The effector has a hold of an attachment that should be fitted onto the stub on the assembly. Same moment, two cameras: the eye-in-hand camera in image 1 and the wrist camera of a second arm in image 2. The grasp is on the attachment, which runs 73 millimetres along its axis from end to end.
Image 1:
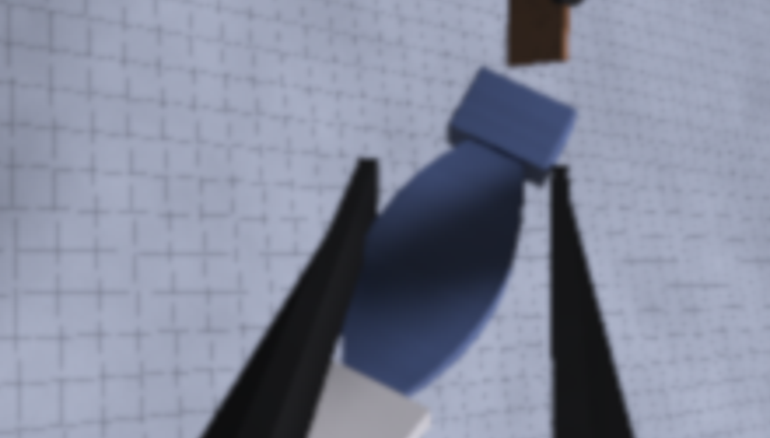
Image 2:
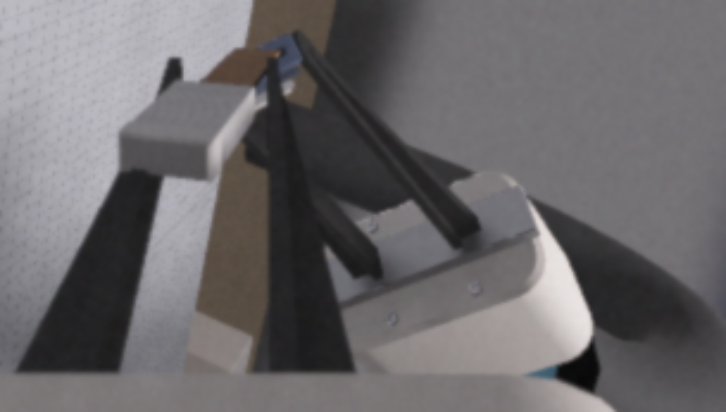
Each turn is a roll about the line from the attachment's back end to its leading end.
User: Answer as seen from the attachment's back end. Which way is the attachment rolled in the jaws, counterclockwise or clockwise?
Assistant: clockwise
